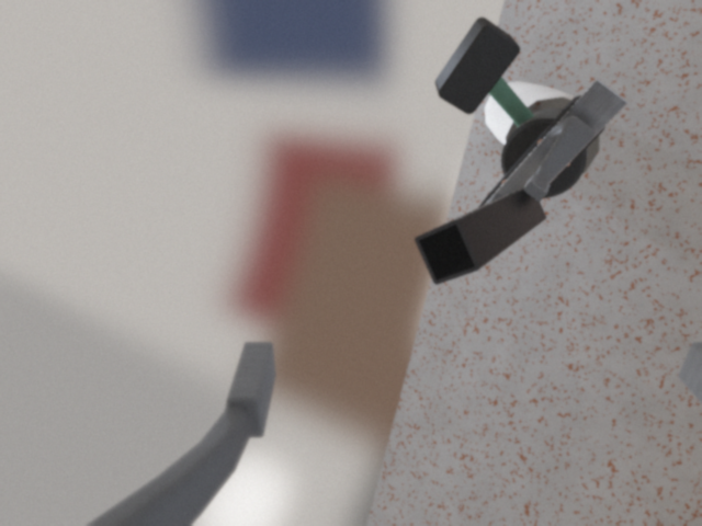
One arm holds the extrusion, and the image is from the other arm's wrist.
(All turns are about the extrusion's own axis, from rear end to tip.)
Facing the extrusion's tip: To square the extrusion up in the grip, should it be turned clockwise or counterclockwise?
counterclockwise
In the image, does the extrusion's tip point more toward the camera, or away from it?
toward
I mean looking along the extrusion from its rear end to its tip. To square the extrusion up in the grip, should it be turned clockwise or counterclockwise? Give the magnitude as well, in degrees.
clockwise, 24°
